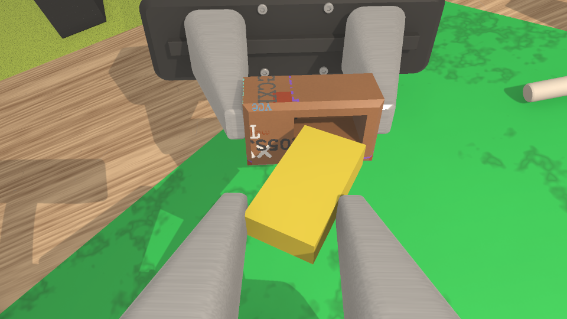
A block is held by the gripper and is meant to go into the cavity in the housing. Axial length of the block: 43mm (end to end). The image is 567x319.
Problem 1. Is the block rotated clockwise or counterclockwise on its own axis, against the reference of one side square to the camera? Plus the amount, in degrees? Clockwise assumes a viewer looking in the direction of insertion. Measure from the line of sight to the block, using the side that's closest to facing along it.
counterclockwise, 17°
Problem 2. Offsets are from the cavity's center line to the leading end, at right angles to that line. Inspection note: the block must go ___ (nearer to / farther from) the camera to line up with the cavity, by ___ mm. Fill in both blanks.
Farther from, 1.9 mm
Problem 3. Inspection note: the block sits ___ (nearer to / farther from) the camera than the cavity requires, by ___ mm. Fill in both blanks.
Nearer to, 1.9 mm
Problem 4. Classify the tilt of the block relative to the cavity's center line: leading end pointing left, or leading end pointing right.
right
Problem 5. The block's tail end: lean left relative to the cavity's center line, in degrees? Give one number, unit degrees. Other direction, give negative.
31
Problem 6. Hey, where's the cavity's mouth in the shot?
(329, 132)
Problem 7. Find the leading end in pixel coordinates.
(333, 145)
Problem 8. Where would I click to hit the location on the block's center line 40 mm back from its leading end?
(282, 232)
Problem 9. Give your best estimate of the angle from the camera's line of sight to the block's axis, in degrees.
48°
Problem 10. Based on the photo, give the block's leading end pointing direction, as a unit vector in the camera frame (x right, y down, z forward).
[0.46, -0.67, 0.59]
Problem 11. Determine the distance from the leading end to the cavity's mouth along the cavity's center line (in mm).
10.1 mm
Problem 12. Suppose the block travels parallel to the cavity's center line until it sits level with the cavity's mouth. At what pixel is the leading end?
(329, 128)
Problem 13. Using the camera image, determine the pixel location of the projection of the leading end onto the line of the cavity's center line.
(333, 149)
